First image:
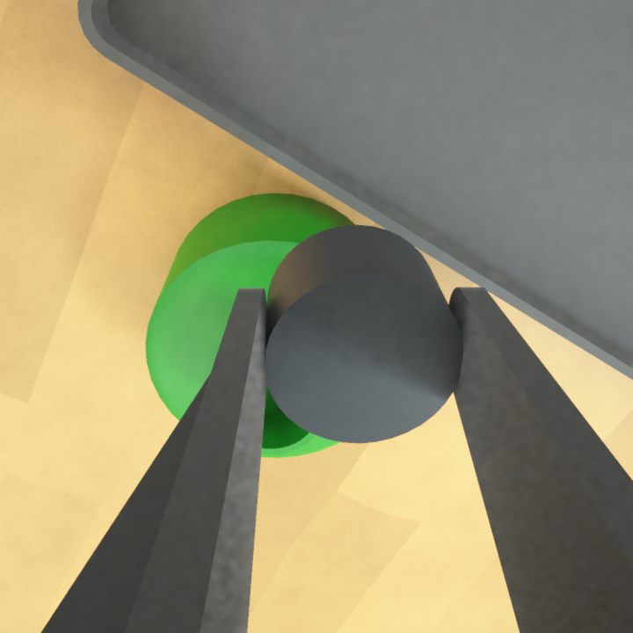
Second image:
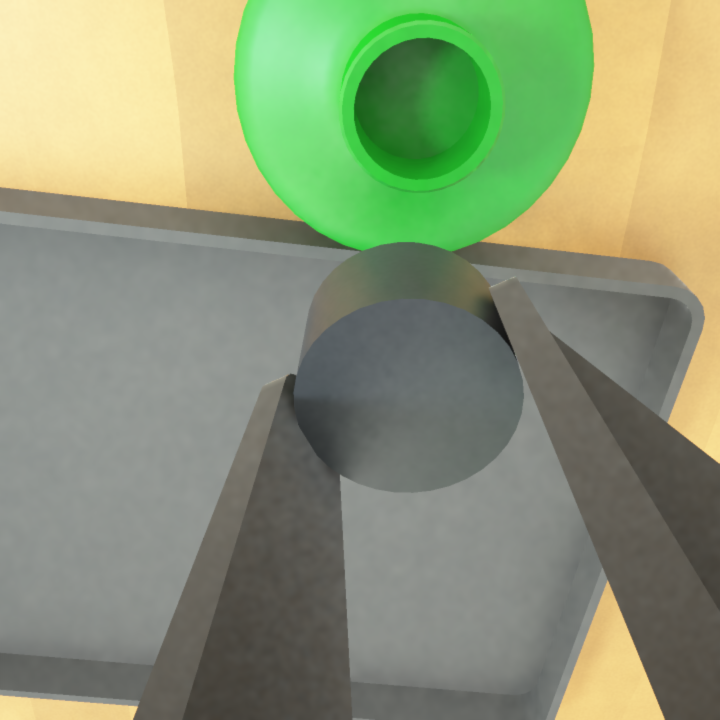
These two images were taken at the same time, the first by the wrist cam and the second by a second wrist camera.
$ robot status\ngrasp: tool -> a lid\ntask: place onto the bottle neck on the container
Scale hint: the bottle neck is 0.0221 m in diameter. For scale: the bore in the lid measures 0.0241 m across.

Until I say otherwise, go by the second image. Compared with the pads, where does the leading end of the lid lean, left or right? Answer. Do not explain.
right
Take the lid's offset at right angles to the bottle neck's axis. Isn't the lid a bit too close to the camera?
No
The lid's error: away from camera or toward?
Away from the camera.
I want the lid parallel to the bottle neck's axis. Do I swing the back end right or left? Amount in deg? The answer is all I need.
2 degrees right
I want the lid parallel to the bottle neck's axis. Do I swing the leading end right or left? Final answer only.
left
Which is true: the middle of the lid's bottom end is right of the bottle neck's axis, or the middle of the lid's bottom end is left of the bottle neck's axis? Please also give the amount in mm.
8.3 mm left
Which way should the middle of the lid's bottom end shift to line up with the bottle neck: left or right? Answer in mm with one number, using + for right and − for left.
8.3
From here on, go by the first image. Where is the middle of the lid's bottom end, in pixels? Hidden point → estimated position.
[351, 304]
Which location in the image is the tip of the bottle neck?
[270, 411]
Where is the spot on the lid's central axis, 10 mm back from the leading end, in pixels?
[358, 334]
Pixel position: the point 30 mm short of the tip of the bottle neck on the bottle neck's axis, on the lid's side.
[262, 531]
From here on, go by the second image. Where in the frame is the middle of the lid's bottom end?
[403, 333]
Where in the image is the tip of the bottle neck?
[422, 111]
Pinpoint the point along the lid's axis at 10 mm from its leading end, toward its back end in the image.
[405, 368]
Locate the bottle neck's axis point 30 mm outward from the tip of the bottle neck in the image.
[445, 170]
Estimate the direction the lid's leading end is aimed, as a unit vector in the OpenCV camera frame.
[0.03, -0.49, 0.87]
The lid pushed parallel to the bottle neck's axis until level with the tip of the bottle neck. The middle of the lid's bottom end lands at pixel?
[401, 316]
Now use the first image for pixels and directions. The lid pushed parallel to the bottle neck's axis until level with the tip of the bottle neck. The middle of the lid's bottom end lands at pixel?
[349, 289]
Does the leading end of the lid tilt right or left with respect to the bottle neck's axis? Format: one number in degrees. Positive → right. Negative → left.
-2
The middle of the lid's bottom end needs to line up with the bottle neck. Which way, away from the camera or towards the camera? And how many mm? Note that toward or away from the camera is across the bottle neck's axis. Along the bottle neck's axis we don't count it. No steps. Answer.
25.9 mm away
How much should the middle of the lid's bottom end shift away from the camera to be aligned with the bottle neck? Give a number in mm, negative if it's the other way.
25.9
